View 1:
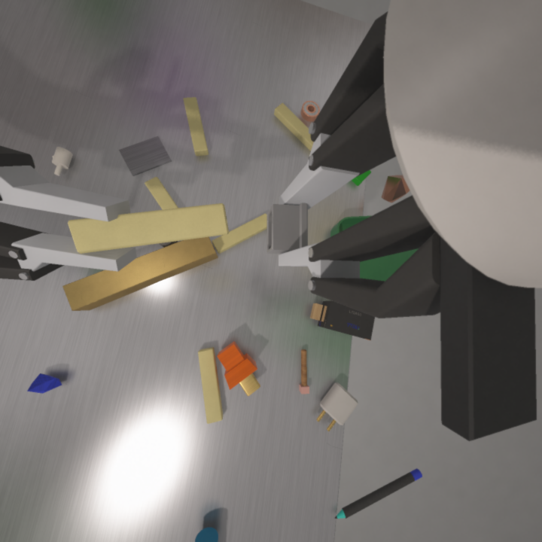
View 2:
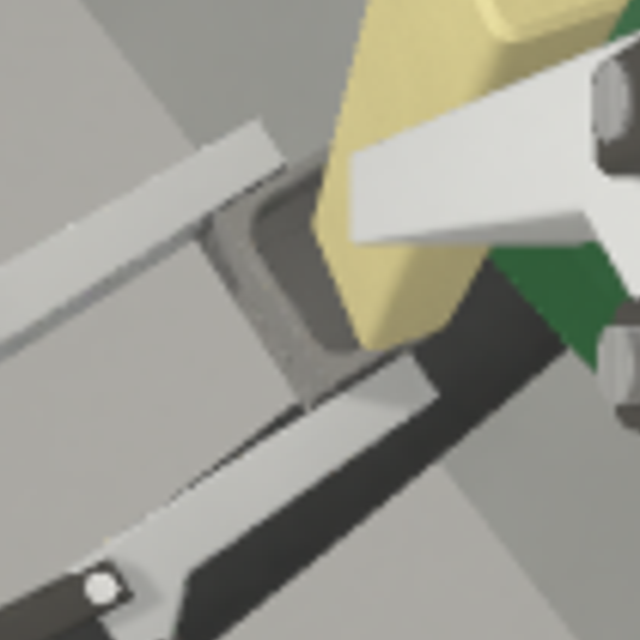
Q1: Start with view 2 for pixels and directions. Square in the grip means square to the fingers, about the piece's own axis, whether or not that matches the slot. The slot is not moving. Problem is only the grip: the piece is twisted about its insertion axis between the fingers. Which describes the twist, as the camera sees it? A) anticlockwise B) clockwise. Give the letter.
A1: A
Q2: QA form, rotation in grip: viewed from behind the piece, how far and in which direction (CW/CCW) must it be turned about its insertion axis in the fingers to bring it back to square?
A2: 19° CW
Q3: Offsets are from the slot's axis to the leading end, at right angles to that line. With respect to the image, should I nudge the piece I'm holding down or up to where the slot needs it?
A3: up
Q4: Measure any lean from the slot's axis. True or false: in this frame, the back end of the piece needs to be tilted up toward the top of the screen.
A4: False
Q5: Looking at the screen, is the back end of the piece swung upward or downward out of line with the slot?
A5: upward
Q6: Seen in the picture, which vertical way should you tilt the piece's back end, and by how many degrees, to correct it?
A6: Down, 10°
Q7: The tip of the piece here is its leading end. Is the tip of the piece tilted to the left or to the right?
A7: The tip is tilted to the right.
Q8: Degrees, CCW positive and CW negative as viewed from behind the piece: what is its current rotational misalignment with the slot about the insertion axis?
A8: -13°
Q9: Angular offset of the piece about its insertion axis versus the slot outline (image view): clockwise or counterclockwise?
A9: clockwise
